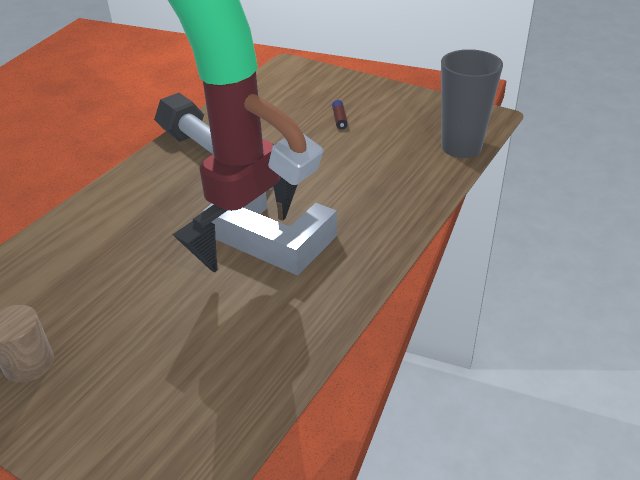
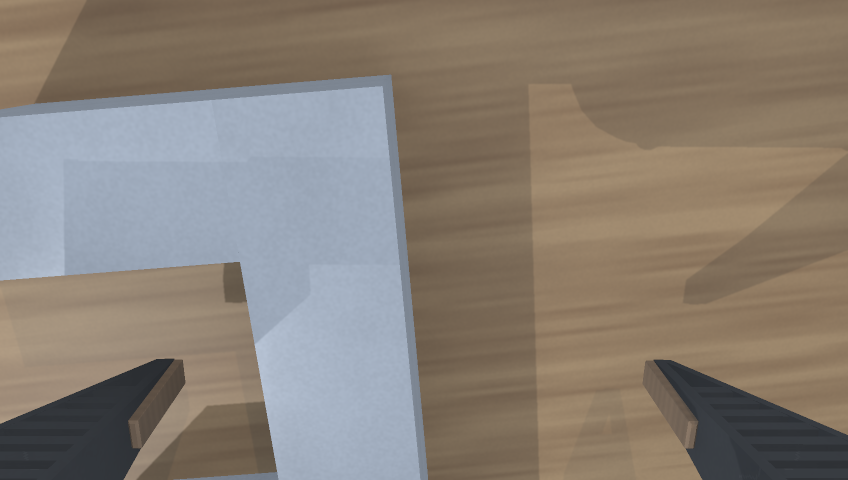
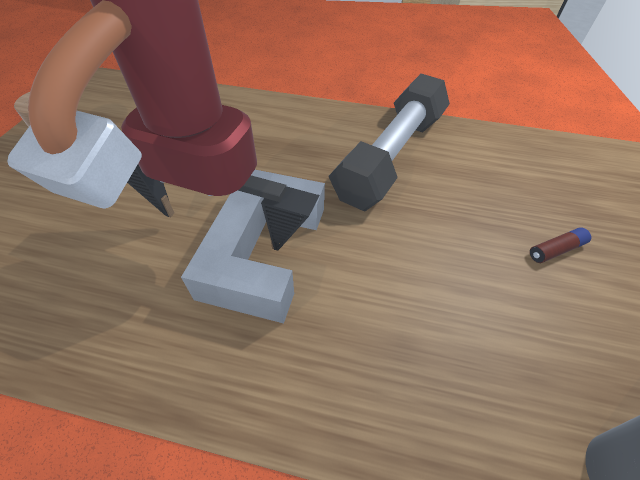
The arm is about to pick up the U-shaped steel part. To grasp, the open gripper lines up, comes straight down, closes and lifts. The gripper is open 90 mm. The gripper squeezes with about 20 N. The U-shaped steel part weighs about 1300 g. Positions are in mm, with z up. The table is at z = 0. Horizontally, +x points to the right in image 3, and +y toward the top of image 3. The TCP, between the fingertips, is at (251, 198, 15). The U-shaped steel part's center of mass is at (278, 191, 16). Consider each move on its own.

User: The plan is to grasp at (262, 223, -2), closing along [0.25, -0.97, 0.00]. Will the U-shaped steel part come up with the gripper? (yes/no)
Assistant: no

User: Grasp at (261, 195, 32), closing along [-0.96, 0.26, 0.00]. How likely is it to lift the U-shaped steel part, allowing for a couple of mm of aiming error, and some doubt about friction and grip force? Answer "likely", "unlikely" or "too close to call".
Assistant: too close to call

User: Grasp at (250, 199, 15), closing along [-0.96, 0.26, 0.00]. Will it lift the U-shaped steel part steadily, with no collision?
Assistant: Yes
